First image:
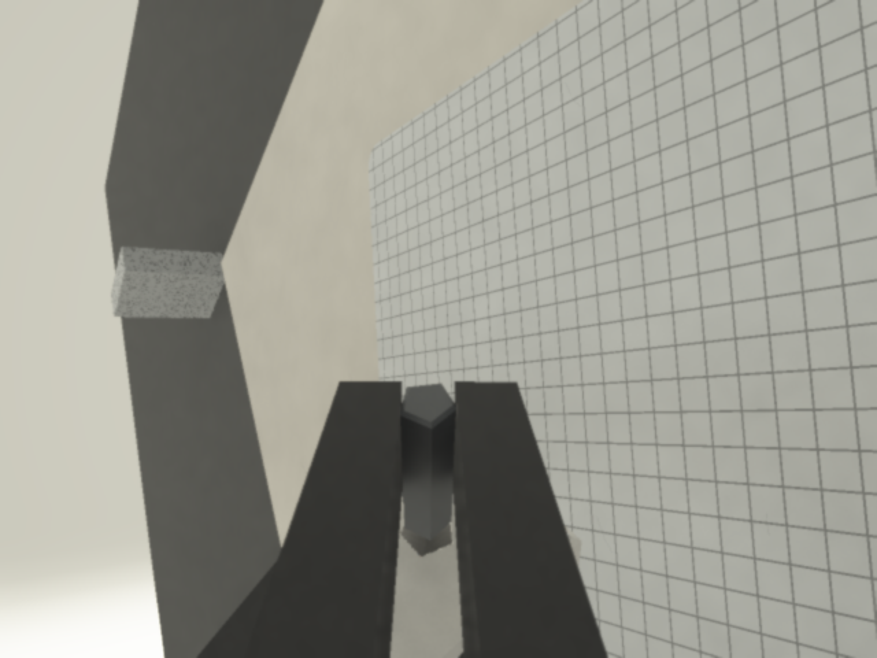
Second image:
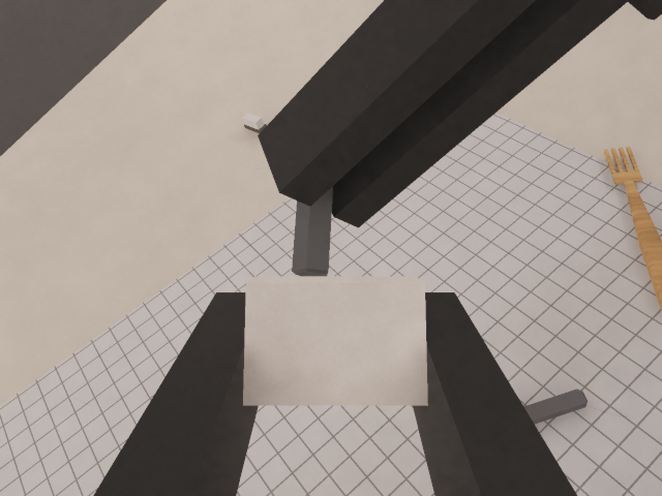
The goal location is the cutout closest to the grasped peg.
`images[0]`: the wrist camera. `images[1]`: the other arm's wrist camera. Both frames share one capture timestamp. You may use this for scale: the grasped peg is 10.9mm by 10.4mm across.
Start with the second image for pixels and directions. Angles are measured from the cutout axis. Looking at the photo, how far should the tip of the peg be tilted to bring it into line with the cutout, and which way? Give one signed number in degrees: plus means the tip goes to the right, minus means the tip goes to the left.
3°

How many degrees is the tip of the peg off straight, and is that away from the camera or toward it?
6°, toward the camera

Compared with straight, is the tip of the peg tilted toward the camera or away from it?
The tip is tilted 6° toward the camera.

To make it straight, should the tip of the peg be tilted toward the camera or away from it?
The tip should be tilted 6° away from the camera.
